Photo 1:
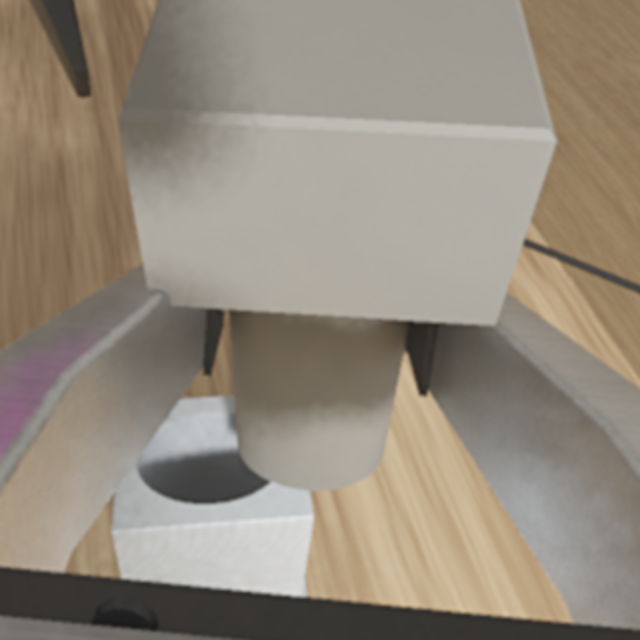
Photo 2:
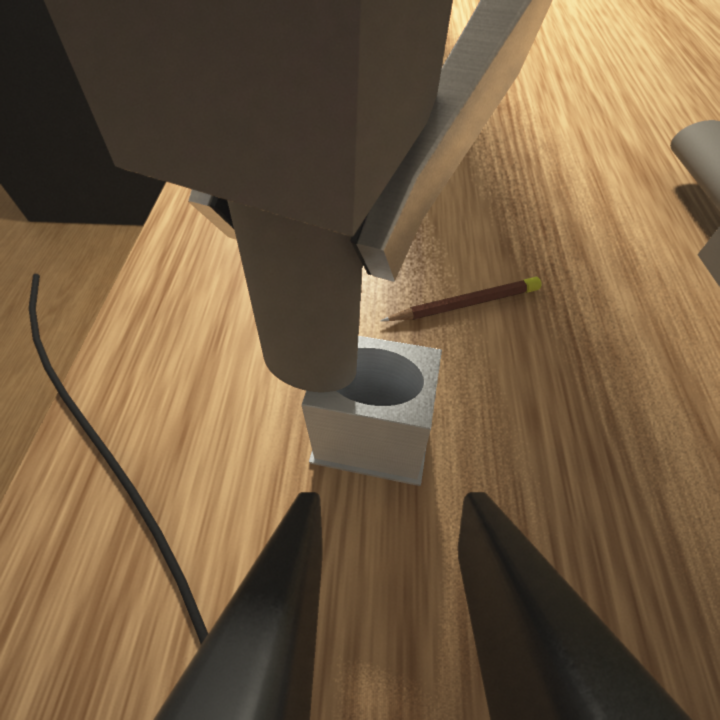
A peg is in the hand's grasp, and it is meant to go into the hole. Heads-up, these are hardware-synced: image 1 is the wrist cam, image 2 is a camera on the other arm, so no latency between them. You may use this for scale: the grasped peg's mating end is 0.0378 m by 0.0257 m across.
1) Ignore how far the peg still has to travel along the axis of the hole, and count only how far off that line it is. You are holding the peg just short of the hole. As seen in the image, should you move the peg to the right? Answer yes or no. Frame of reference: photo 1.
No
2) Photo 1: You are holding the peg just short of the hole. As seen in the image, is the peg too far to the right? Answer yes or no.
Yes
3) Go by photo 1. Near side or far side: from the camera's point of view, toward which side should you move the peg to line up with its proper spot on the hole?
Near side
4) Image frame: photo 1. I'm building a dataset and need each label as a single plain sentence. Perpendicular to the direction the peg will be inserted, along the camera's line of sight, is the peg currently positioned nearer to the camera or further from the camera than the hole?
It is positioned further from the camera.
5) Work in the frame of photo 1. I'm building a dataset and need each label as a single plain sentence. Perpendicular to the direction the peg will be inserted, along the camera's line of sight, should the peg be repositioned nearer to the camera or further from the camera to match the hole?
It should be repositioned nearer to the camera.
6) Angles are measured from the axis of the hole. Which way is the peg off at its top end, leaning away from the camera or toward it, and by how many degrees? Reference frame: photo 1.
Toward the camera, 2°
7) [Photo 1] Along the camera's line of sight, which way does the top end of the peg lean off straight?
Toward the camera
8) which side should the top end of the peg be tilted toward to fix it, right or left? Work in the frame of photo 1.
right
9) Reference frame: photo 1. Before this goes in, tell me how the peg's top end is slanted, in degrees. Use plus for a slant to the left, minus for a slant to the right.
+2°
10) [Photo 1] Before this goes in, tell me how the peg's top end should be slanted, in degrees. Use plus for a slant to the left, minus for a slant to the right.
-2°
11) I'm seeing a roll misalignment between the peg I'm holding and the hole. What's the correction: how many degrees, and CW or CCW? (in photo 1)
10° CCW
